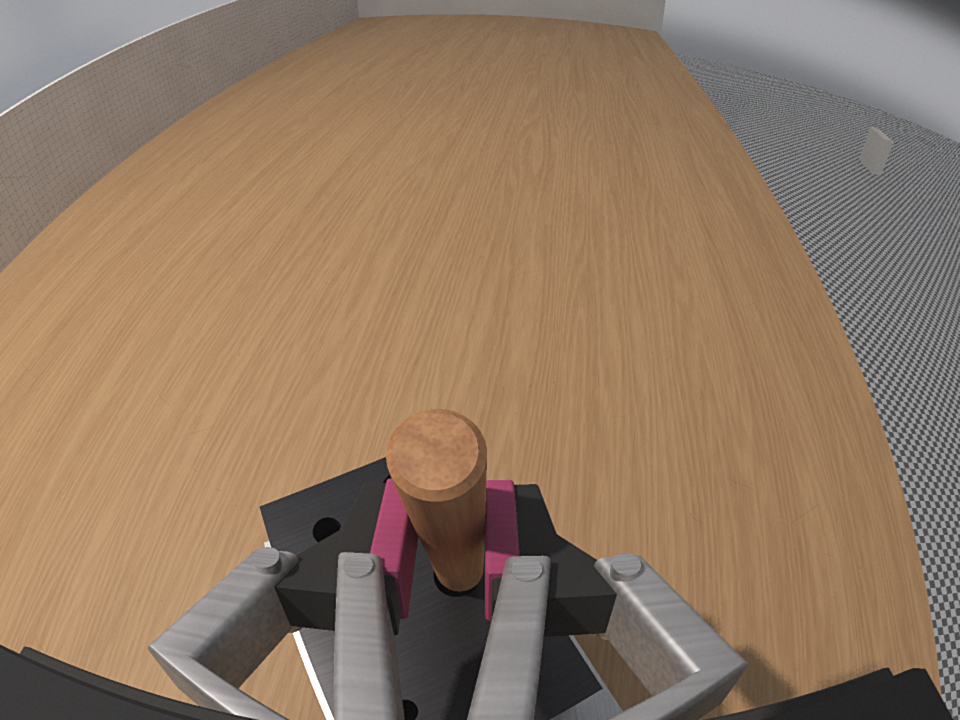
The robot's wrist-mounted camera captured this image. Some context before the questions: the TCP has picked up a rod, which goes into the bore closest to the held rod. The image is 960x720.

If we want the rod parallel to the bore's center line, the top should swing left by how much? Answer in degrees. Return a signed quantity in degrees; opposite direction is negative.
-1

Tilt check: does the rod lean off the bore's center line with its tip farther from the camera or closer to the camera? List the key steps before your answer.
Tip at [459, 569]
50 mm back along its center line: [449, 520]
If it were straight, that would be at [450, 481]
The difference has a component of 37.2 px closer to the camera
At about 4.68 px/mm, that's 37.2 / 4.68 = 7.9 mm
Its top leans asin(7.9 / 50) = 9° that way, so its tip points farther from the camera
So: Farther

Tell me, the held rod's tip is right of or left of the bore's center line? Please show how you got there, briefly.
Tip at [459, 569], bore at [456, 575]
Gap along the axis ≈ 5.3 mm
Pushed straight in, it lands at [460, 575]
Its miss has a component of 3.7 px right
Scale that way ≈ 3.52 px/mm
Offset = 3.7 / 3.52 = 1.1 mm
So: Right

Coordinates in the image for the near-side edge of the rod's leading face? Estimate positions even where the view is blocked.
[462, 587]

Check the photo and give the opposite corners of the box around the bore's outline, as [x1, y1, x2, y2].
[433, 554, 480, 597]

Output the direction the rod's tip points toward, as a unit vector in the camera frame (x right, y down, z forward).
[0.00, 0.55, 0.84]
